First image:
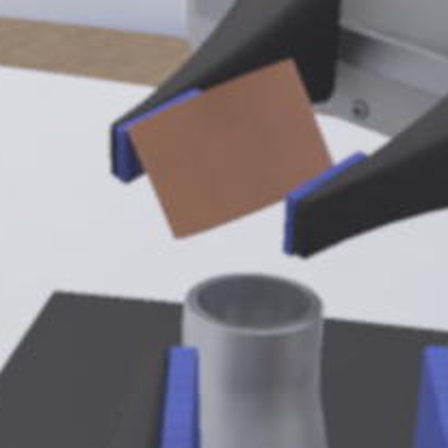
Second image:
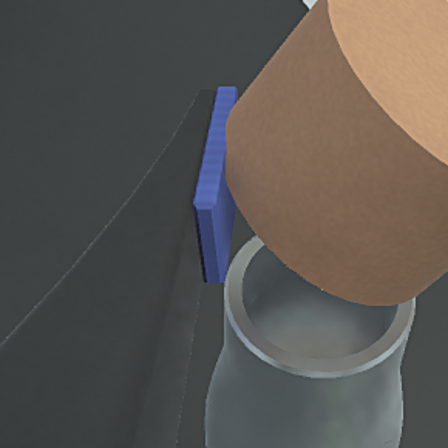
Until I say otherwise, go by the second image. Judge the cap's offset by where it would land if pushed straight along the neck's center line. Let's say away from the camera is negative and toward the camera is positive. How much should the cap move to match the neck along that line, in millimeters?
+1.0 mm
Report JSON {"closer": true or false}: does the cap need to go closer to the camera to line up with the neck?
{"closer": true}
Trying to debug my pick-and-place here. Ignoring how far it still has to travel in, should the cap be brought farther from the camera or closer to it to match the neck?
Closer
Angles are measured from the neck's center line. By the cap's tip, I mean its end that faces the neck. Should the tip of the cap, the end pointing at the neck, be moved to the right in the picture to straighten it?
Yes
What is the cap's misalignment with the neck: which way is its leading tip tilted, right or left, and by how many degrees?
Left, 29 degrees
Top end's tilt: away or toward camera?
away
